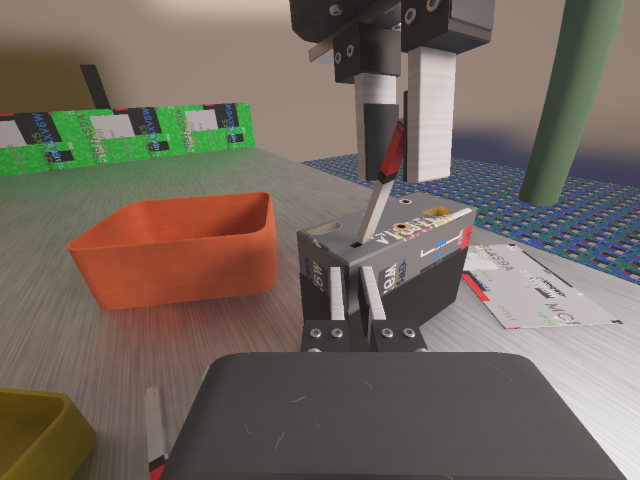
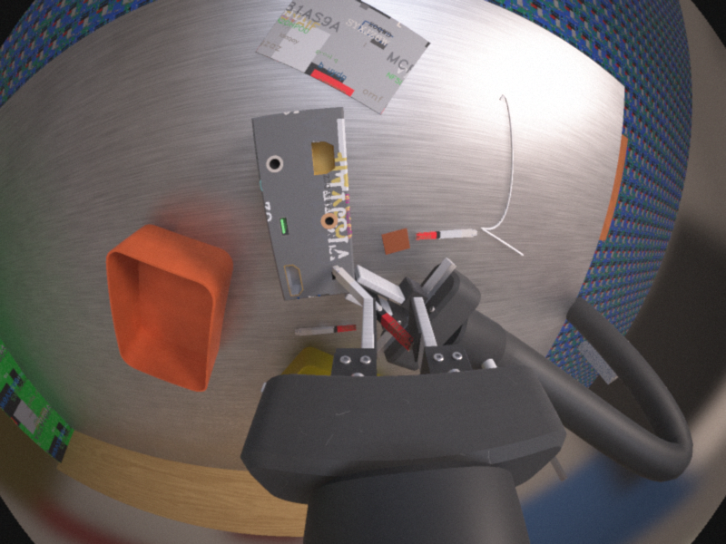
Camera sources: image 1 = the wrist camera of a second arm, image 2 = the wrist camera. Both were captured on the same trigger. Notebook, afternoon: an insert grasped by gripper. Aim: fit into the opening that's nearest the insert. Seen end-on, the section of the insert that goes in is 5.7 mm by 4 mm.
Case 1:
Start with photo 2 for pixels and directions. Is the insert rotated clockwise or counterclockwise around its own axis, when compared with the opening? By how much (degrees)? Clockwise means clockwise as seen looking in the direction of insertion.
Hard to tell from this view: somewhere between 22° clockwise and 10° counterclockwise. A closer look or another angle would help.
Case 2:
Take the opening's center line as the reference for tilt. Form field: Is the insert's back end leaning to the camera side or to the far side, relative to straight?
The back end leans 12° to the far side.
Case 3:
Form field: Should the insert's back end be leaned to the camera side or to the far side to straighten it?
The back end should be leaned 12° to the camera side.
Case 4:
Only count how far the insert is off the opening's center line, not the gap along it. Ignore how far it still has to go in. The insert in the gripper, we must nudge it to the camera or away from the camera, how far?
Away from the camera, 6.0 mm.
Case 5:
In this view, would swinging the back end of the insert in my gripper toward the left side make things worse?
No
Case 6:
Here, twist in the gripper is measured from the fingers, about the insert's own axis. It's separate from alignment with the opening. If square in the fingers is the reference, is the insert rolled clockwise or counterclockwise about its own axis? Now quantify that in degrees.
Can't tell exactly from this view: somewhere between 11° clockwise and 21° counterclockwise. I'd look again from closer, or from another side.
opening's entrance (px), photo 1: [355, 245]
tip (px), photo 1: [363, 240]
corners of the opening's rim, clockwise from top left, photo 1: [349, 245], [357, 242], [362, 244], [354, 248]
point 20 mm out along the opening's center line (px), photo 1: [356, 214]
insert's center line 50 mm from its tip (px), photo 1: [386, 177]
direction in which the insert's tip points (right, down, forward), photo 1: [-0.08, 0.57, 0.82]
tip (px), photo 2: [334, 269]
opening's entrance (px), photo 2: [335, 275]
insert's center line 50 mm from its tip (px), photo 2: [379, 313]
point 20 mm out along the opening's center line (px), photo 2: [337, 291]
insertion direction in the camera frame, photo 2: [-0.16, -0.49, 0.86]
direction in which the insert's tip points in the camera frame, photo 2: [-0.58, -0.53, 0.62]
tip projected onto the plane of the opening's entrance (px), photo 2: [334, 268]
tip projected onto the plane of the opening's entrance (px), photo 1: [363, 242]
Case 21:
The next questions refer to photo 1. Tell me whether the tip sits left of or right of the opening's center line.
right
